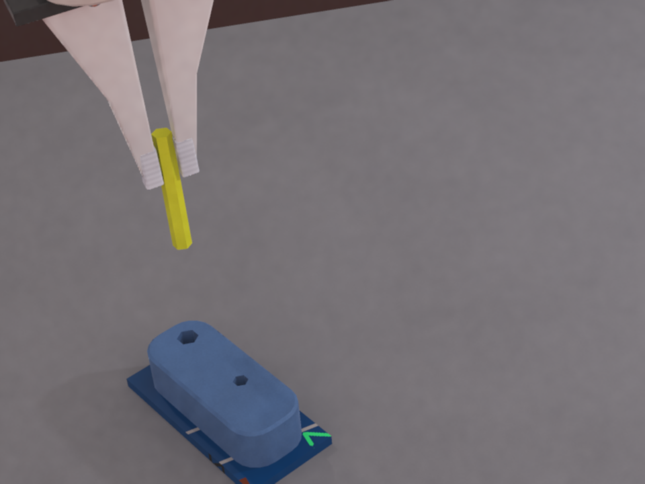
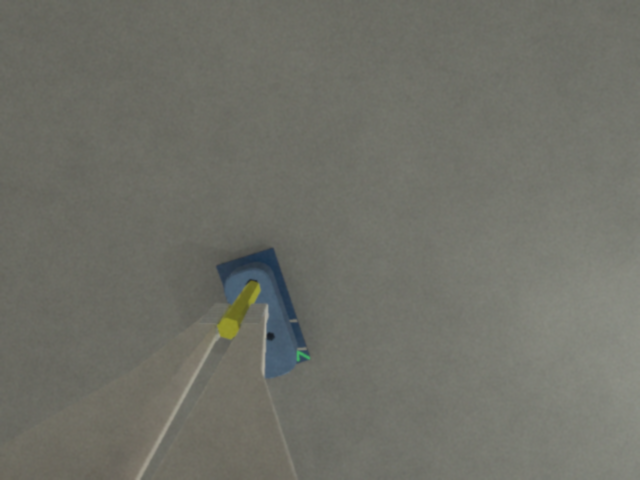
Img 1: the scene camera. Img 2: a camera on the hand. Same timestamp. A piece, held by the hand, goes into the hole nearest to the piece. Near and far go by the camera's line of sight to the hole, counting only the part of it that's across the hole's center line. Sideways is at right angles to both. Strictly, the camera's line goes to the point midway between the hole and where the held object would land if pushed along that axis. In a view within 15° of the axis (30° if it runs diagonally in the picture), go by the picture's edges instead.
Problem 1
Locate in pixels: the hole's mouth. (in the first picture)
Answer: (187, 337)

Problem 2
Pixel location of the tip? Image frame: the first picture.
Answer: (182, 244)

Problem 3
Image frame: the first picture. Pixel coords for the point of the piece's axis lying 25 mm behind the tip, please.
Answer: (173, 197)

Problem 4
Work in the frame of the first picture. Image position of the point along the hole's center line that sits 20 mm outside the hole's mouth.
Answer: (181, 303)

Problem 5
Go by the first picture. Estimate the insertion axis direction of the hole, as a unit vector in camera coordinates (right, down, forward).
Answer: [0.07, 0.78, 0.62]

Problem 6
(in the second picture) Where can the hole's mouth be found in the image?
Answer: (252, 285)

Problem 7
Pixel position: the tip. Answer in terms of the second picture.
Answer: (253, 288)

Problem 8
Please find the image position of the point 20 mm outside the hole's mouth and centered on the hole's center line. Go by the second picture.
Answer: (247, 294)

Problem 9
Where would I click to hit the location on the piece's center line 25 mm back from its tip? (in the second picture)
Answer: (244, 301)

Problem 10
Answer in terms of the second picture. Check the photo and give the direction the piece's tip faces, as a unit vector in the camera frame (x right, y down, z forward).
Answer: [-0.05, -0.10, 0.99]

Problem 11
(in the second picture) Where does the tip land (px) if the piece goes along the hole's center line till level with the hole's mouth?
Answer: (262, 269)

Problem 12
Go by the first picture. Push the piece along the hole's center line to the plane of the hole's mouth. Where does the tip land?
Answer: (195, 317)

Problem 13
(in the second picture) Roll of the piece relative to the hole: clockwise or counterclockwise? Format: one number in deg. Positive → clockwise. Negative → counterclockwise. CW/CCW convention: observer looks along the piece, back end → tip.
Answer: 5

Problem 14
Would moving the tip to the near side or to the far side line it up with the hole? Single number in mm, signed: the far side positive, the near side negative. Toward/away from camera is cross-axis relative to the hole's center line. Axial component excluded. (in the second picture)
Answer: 14

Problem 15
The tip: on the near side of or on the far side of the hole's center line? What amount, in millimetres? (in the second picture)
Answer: 14 mm to the near side

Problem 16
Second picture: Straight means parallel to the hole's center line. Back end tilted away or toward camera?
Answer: toward

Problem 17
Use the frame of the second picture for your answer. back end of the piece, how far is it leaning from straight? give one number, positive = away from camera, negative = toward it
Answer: -2°
